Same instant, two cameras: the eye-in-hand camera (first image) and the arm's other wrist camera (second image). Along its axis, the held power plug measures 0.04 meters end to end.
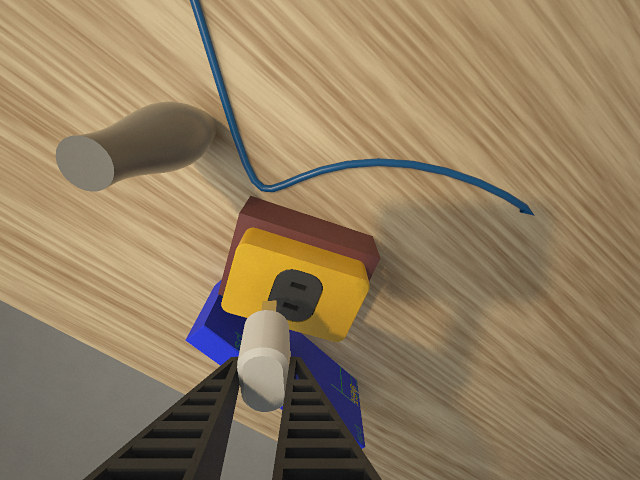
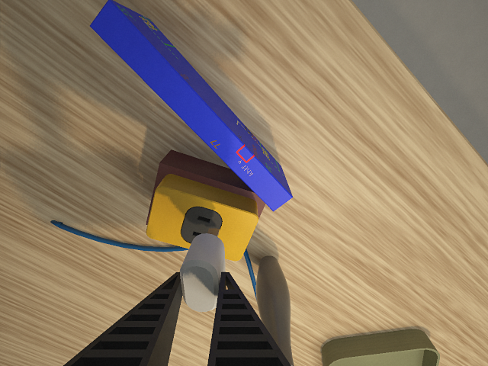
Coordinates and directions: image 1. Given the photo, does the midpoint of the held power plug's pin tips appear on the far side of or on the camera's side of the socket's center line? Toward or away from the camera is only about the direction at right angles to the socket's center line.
Far side

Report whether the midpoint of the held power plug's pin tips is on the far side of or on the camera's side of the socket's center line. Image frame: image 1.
Far side

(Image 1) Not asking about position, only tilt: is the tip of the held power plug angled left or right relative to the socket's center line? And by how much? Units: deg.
Left, 5 degrees

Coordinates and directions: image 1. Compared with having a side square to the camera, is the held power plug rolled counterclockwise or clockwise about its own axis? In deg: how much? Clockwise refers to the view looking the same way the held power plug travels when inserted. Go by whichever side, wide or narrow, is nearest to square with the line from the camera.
Counterclockwise, 8 degrees

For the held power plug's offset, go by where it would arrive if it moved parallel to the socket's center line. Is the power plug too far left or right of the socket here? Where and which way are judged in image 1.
left

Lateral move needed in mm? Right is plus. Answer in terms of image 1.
10 mm

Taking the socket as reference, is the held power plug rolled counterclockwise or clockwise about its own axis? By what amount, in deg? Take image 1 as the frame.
Counterclockwise, 20 degrees

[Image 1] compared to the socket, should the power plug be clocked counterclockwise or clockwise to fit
clockwise

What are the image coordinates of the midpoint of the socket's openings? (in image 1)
[294, 296]

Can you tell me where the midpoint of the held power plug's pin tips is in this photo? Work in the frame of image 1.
[270, 312]

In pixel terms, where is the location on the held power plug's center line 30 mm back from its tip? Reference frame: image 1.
[266, 364]

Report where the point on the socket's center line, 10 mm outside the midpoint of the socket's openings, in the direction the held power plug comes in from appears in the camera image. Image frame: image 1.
[293, 309]

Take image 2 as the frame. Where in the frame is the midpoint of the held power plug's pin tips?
[214, 237]

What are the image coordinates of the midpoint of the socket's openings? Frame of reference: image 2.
[201, 227]

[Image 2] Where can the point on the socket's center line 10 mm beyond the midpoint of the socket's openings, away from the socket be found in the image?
[198, 236]

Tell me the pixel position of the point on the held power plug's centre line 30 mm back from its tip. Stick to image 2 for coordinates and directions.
[203, 274]

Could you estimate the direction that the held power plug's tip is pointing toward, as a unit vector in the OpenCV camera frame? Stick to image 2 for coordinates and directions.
[0.08, -0.40, 0.91]

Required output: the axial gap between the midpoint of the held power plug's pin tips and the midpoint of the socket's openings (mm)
12 mm

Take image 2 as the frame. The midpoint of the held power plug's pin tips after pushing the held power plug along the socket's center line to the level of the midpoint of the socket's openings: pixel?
[216, 226]

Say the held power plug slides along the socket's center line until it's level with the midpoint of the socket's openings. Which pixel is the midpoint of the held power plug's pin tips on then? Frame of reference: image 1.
[274, 297]

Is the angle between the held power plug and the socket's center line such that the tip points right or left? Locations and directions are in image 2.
Right
